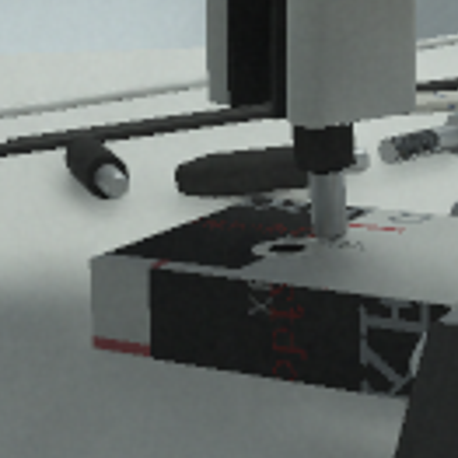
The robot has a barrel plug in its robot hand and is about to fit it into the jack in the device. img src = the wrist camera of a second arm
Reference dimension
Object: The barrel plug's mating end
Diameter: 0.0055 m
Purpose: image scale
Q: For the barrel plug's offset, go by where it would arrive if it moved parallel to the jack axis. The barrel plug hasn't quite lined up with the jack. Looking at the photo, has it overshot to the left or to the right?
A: It has overshot to the right.
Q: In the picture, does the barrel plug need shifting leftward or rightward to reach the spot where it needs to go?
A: It needs shifting leftward.
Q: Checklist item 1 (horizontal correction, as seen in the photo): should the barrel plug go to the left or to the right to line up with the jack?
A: Left
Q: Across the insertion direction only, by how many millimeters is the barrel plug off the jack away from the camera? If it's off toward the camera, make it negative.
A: +5 mm
